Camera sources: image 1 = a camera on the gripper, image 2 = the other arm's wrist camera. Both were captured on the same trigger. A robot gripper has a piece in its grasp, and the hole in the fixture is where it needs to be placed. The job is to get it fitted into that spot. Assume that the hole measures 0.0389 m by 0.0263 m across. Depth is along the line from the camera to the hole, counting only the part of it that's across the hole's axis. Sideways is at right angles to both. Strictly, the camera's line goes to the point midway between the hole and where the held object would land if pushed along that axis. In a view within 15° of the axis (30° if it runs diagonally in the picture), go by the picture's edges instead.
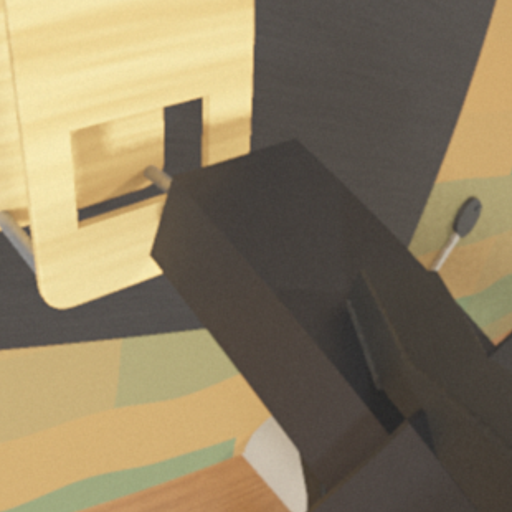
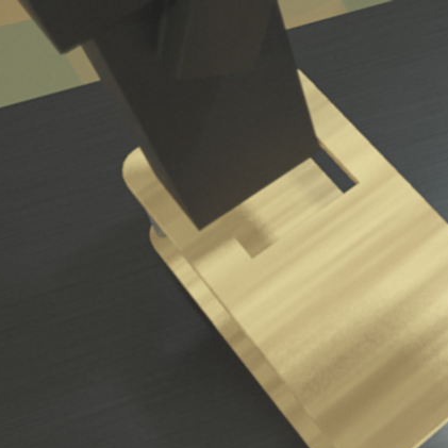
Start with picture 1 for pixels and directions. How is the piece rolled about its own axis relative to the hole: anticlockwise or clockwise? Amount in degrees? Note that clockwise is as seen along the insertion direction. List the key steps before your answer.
Across its leading end, its midline runs from [159, 217] to [279, 176]
Matched to the hole, that would run from [159, 221] to [281, 173]
So it's rolled about 3° clockwise
Answer: clockwise, 3°

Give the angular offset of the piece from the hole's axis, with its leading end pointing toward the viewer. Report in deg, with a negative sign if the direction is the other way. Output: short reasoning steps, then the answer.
If it were straight, the piece would be seen about 47° from end-on
It's seen about 62° from end-on
Its rear end leans 62 - 47 = 15° away from the viewer, so its leading end points toward the viewer
Answer: +15

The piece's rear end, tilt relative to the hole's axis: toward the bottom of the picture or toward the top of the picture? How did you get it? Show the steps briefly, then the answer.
Leading end at [224, 195]
30 mm back along its center line: [305, 287]
If it were straight, that would be at [310, 258]
The difference has a component of 25.9 px toward the bottom of the picture
At about 4.77 px/mm, that's 25.9 / 4.77 = 5.4 mm
Its rear end leans asin(5.4 / 30) = 10° that way, so its leading end points toward the top of the picture
Answer: down

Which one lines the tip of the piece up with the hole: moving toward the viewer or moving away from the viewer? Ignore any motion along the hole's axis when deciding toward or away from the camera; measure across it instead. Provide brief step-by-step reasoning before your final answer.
Picture 1: leading end at [224, 195], hole at [144, 160]
Picture 2: leading end at [236, 164], hole at [279, 187]
Let g be the gap along the axis, d the offset away from picture 1's camera, and s the offset downward in picture 1
s ≈ -4.3 mm
In picture 1 it looks 19.8 mm out along the axis: 0.64 g + 0.76 d + 0.02 s = 19.8
In picture 2 it looks -10.8 mm across the axis (right is positive): -0.99 d + 0.15 s = -10.8
Solving: g = 18.9 mm, d = 10.3 mm
Answer: toward
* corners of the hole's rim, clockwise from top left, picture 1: [69, 131], [209, 94], [207, 186], [77, 229]
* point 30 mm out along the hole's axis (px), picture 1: [218, 215]
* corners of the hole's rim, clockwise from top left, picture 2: [197, 192], [303, 122], [360, 182], [252, 259]
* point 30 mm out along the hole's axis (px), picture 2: [276, 129]
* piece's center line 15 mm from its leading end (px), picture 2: [219, 123]
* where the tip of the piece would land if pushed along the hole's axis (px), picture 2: [241, 197]
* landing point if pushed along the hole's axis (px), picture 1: [180, 164]
